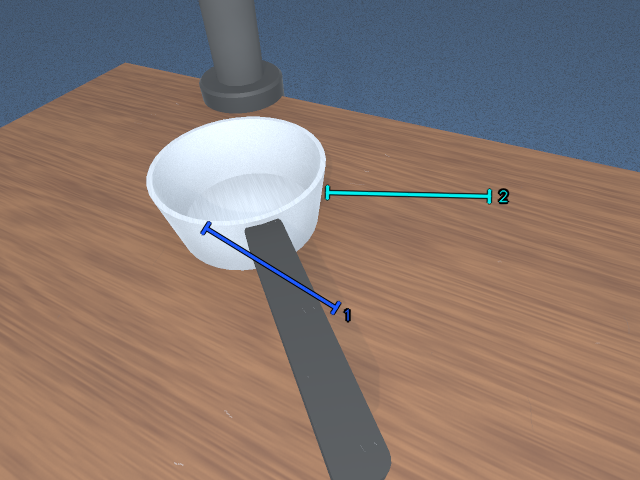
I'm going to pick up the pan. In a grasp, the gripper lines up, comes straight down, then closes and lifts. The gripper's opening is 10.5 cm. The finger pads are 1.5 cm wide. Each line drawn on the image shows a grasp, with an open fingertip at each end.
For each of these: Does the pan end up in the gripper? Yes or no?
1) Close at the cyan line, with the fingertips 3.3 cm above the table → No
